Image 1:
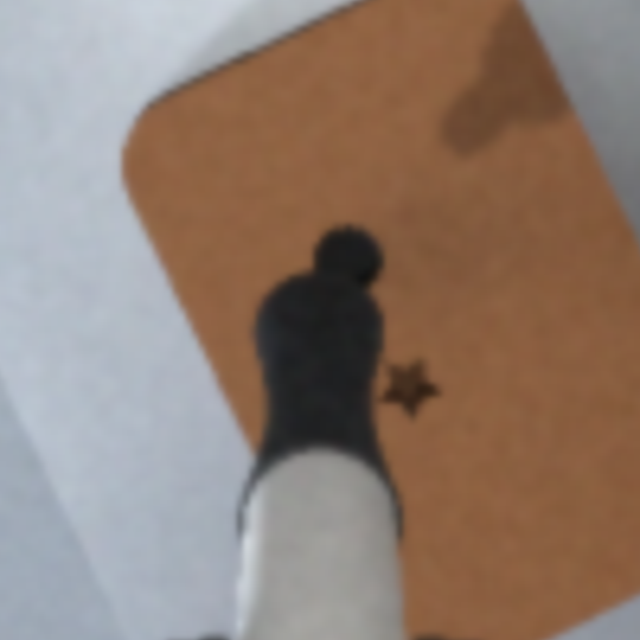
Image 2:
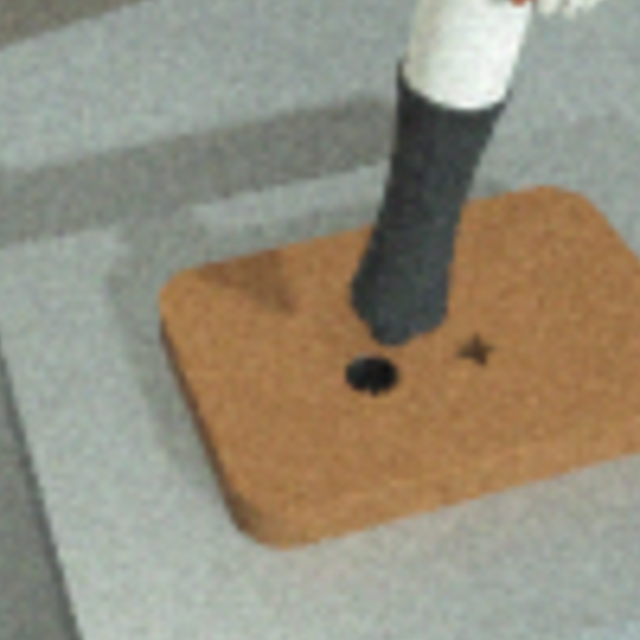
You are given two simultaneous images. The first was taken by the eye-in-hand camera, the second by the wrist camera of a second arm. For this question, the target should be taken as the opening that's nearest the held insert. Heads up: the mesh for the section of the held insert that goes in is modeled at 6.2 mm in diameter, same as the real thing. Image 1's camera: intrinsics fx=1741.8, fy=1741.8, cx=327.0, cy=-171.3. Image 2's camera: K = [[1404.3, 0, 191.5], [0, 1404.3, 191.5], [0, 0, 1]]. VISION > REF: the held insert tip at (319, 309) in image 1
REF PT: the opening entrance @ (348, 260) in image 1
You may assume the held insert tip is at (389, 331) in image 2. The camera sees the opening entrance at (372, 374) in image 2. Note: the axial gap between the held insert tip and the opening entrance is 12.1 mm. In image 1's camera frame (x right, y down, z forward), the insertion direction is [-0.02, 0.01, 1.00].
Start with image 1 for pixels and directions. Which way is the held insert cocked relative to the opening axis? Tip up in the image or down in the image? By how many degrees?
up, 7°
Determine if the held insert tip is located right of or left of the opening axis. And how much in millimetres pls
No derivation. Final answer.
left, 3.4 mm
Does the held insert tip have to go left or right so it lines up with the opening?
right
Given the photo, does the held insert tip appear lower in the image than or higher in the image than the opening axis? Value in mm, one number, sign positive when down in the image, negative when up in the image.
2.0
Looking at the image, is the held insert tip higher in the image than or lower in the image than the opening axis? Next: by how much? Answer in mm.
lower, 2.0 mm
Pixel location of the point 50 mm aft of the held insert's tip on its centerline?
(320, 579)
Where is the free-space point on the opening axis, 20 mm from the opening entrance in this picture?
(355, 310)
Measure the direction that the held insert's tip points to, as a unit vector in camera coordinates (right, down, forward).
[-0.01, -0.12, 0.99]
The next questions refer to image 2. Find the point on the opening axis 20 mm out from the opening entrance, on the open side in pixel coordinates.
(378, 268)
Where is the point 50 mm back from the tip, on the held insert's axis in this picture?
(471, 14)
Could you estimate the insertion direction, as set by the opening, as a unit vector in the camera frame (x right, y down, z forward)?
[0.04, 0.77, 0.63]
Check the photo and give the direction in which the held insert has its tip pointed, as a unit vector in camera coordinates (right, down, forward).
[-0.08, 0.75, 0.66]
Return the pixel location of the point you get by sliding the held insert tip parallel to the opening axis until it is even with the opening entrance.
(385, 394)
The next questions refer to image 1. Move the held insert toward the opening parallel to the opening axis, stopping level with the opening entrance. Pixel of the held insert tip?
(316, 279)
